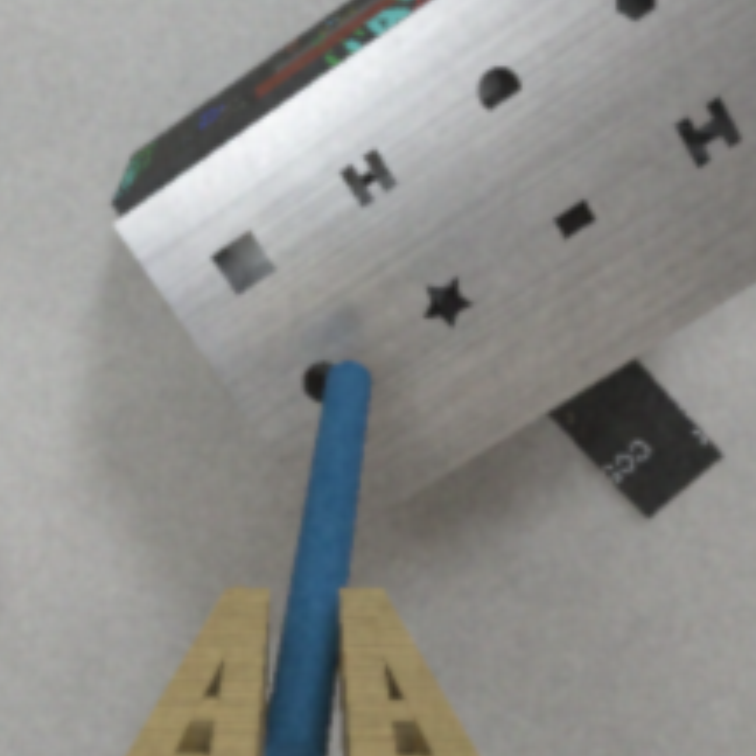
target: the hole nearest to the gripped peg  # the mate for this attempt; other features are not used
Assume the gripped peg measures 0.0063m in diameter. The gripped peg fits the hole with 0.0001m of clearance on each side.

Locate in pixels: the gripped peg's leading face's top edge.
(349, 360)

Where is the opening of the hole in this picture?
(323, 382)

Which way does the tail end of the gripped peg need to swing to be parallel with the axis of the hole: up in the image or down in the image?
Up

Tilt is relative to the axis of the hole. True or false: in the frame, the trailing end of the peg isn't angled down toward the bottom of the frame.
False

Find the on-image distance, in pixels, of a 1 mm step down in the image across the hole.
6.4

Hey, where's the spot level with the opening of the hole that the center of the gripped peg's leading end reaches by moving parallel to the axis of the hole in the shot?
(345, 352)

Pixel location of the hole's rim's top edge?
(323, 361)

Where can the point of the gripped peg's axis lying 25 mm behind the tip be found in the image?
(335, 476)

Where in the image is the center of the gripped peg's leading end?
(349, 381)

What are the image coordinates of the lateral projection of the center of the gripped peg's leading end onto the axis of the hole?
(324, 414)

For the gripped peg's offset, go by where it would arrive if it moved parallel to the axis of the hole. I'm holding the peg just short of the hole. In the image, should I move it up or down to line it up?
down

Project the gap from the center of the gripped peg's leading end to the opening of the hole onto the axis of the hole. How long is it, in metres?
Can't tell exactly when looking along the axis: probably 0.0160 to 0.0370 m. A look from the side would settle it.

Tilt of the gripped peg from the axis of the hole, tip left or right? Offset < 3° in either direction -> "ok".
Right
